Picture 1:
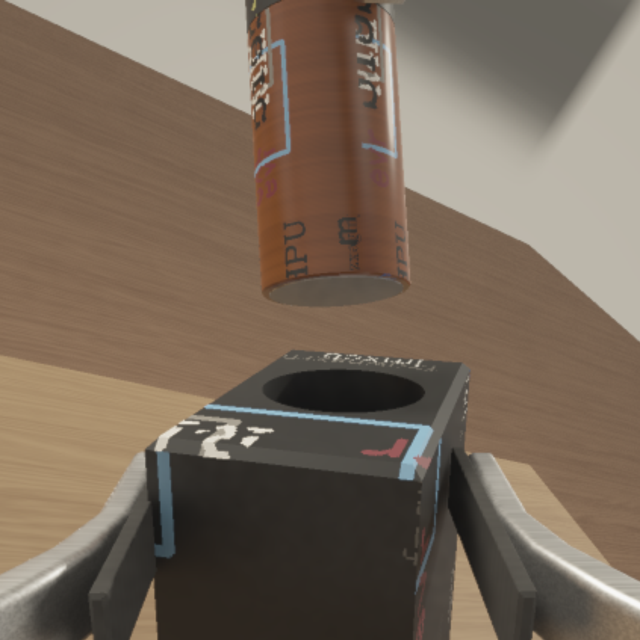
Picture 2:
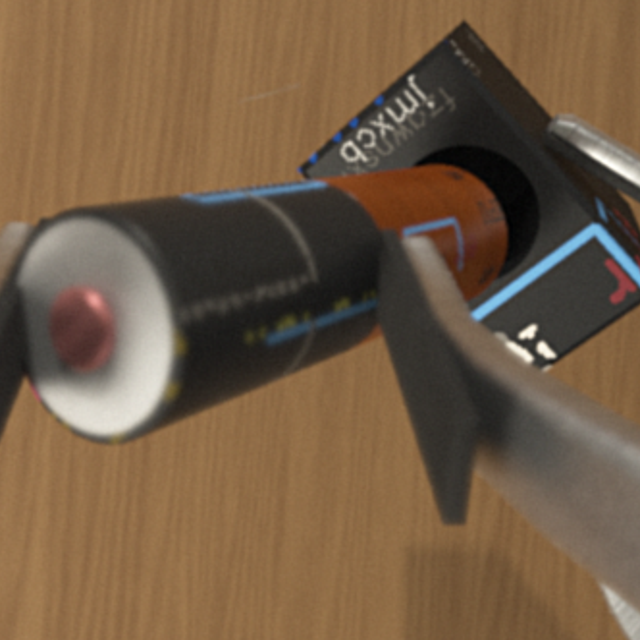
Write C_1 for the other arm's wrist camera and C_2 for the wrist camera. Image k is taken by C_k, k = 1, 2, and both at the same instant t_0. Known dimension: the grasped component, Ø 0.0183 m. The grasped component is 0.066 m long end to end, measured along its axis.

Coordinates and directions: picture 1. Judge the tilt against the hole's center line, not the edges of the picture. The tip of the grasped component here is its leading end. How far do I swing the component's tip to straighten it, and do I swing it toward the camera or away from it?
20.4°, away from the camera

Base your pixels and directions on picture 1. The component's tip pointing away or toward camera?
toward

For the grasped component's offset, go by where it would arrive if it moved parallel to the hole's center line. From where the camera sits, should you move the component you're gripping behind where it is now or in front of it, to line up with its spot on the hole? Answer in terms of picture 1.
In front

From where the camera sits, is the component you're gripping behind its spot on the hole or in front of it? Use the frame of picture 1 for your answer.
Behind

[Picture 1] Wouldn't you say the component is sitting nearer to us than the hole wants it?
No

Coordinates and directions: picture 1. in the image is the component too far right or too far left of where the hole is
too far left

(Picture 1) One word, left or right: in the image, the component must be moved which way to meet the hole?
right

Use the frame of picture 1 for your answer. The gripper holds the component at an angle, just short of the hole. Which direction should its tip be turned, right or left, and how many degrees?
Left, 4.4 degrees

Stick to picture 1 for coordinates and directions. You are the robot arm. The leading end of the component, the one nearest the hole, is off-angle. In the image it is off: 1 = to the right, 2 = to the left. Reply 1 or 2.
1
